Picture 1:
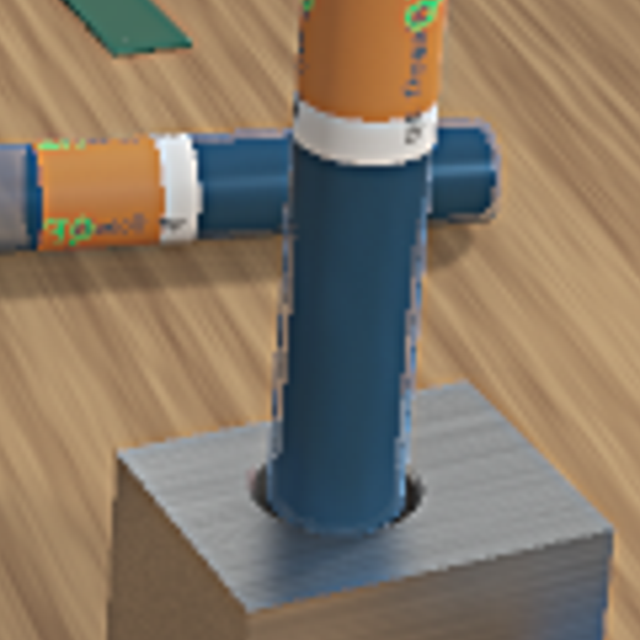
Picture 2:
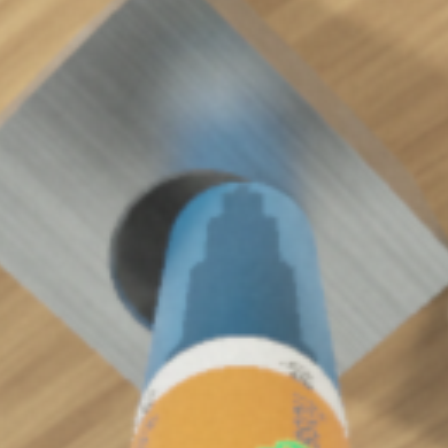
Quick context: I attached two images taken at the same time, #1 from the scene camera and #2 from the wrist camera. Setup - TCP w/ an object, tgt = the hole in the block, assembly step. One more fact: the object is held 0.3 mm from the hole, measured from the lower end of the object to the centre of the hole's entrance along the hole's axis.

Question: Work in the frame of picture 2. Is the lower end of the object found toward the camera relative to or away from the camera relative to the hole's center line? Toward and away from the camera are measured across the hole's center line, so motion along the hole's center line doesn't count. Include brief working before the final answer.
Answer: Picture 2: tip at (242, 249), hole at (202, 259)
Picture 1: tip at (334, 503), hole at (335, 485)
Let g be the gap along the axis, d the offset away from picture 2's camera, and s the offset to the right in picture 2
s ≈ 4.5 mm
In picture 2 it looks -1.3 mm out along the axis: 0.31 g + 0.95 d - 0.05 s = -1.3
In picture 1 it looks -2.2 mm out along the axis: 0.86 g + 0.13 d - 0.5 s = -2.2
Solving: g = 0.2 mm, d = -1.2 mm
Final answer: Toward
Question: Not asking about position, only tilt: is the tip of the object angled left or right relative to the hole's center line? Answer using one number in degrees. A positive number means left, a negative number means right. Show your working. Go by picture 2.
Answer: Tip at (242, 249)
30 mm back along its center line: (241, 346)
If it were straight, that would be at (248, 345)
The difference has a component of 6.4 px left
At about 10.81 px/mm, that's 6.4 / 10.81 = 0.6 mm
Its rear end leans asin(0.6 / 30) = 1° that way, so its tip points right
Final answer: -1
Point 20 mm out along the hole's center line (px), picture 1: (345, 340)
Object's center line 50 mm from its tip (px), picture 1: (363, 128)
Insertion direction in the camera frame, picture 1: [-0.07, 0.94, 0.34]
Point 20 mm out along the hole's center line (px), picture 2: (200, 320)
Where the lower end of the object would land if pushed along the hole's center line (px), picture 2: (242, 249)
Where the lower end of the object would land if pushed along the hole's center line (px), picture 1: (333, 506)
